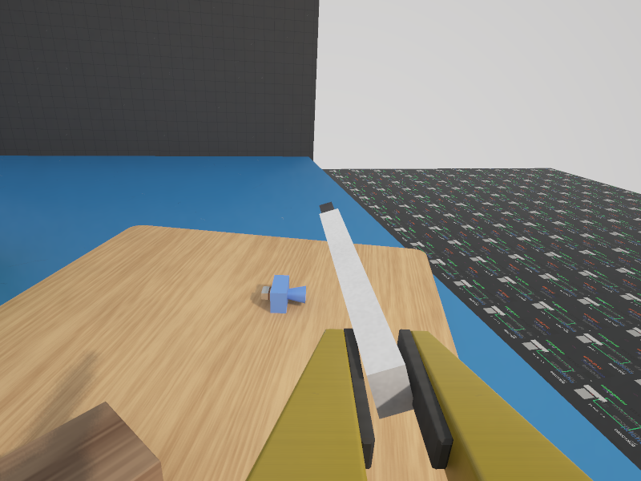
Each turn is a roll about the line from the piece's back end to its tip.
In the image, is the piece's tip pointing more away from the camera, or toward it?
Away
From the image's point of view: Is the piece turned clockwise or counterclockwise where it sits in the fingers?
Counterclockwise
